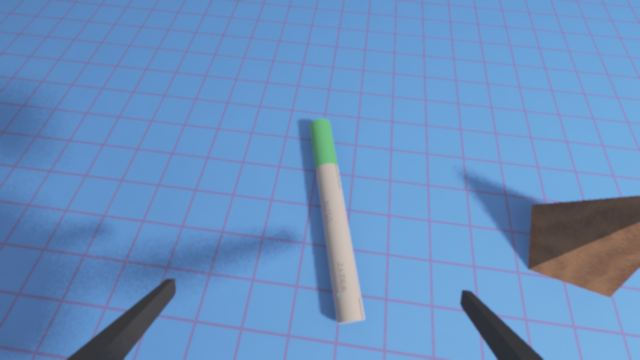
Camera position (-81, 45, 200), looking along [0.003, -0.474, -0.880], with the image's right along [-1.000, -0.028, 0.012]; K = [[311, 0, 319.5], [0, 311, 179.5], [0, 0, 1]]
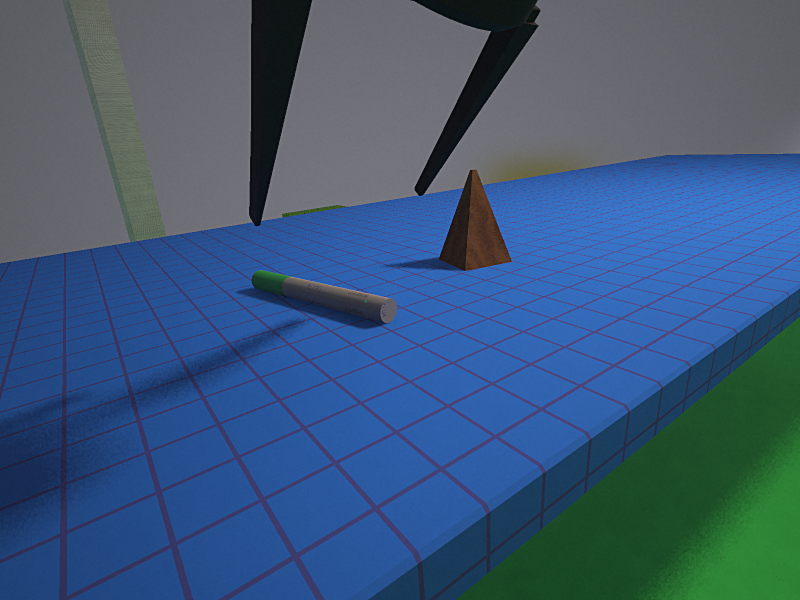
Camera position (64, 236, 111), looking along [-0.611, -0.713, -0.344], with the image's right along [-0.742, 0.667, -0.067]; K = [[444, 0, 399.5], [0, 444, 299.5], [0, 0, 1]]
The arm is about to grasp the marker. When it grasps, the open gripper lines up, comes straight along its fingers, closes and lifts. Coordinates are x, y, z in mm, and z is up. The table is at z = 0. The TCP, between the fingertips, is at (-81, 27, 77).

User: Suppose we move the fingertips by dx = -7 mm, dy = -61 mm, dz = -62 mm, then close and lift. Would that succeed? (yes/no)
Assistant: no

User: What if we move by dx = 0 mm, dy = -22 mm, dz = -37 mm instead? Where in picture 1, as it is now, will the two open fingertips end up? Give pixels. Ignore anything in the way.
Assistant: (214, 253) and (423, 261)

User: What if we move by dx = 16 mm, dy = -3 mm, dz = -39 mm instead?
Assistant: (176, 291) and (395, 299)

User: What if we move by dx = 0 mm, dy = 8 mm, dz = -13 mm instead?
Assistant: (183, 311) and (451, 322)

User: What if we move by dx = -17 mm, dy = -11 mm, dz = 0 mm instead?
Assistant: (226, 258) and (499, 268)

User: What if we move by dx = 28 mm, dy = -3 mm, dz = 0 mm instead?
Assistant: (104, 273) and (384, 284)
